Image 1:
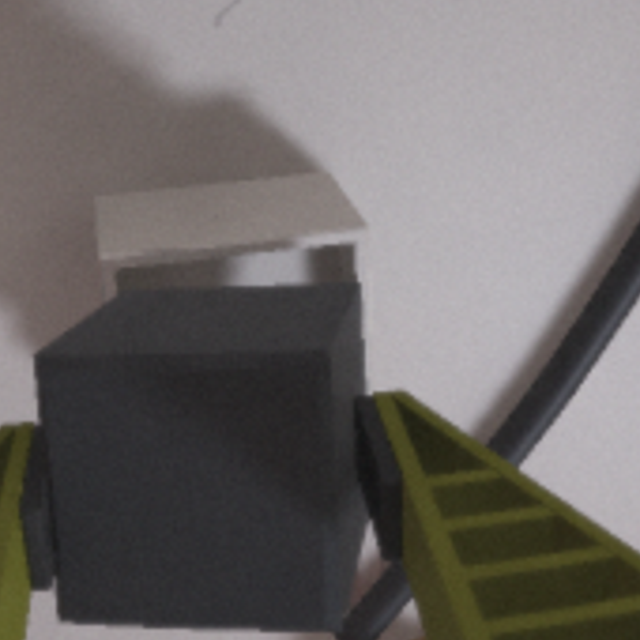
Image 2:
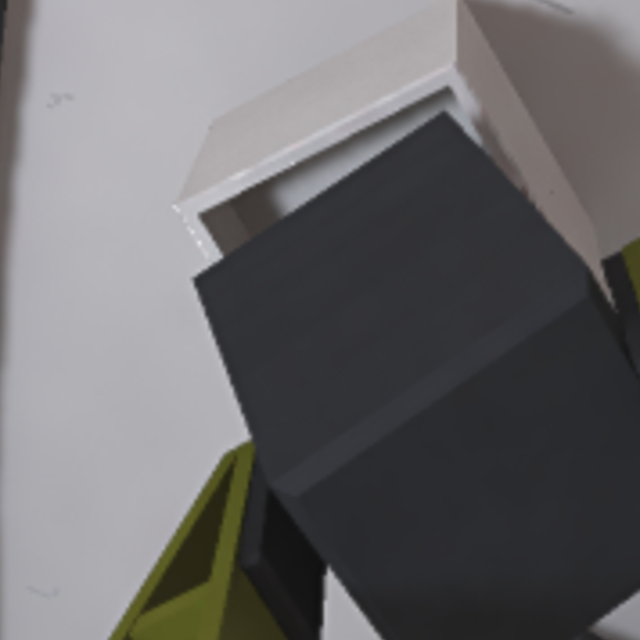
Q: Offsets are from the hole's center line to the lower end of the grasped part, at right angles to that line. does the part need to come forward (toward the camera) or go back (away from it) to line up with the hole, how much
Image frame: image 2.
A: back, 0.9 mm
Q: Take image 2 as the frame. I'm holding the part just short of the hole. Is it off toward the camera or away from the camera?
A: It's off toward the camera.
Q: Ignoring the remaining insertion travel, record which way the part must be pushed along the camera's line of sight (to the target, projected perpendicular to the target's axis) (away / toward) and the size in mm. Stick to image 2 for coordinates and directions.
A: Away, 0.9 mm
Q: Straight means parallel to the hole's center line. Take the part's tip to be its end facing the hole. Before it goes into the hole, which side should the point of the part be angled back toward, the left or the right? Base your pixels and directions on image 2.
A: It should be angled back toward the right.
